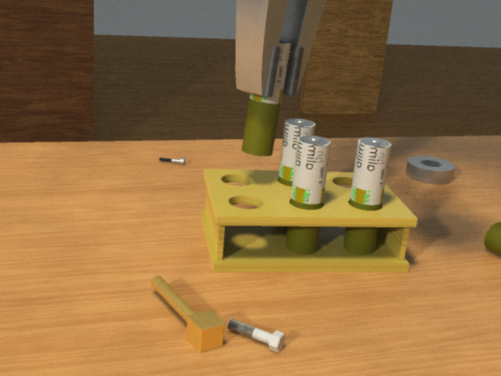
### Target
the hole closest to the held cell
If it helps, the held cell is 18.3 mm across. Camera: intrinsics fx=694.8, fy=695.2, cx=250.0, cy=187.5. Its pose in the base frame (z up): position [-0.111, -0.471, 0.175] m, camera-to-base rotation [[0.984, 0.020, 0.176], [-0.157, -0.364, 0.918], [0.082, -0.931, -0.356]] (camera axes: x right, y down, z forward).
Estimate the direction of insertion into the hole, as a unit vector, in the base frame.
[0.00, 0.00, -1.00]

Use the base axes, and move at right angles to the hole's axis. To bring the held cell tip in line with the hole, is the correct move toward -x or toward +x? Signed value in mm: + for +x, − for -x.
-9.3

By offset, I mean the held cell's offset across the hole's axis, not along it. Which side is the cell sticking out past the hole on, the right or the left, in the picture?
right

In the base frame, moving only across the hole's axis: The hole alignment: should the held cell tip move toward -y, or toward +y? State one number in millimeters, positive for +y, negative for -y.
+5.4

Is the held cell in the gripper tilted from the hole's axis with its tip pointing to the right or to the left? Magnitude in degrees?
Left, 4 degrees

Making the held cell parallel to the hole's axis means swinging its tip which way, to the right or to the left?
Right

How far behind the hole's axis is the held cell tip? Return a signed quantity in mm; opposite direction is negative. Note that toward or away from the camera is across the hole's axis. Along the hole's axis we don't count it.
-3.6

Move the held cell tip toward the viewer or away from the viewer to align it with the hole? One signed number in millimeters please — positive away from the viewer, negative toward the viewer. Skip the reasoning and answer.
+3.6

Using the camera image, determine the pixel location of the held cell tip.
x=256, y=152

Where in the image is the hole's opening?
x=237, y=179

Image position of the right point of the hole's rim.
x=253, y=181

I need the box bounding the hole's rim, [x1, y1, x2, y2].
[221, 174, 253, 185]

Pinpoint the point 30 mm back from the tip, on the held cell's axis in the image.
x=265, y=102

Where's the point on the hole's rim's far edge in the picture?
x=237, y=174

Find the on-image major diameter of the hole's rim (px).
33 px

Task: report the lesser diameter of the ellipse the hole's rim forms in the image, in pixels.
11 px

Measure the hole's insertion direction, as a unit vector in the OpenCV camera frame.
[-0.08, 0.93, 0.36]

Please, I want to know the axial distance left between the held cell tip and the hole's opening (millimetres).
19.4 mm

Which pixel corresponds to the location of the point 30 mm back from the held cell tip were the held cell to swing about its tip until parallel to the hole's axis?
x=261, y=102

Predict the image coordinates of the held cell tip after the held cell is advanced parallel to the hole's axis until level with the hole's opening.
x=254, y=183

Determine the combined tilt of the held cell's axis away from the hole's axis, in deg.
6 degrees
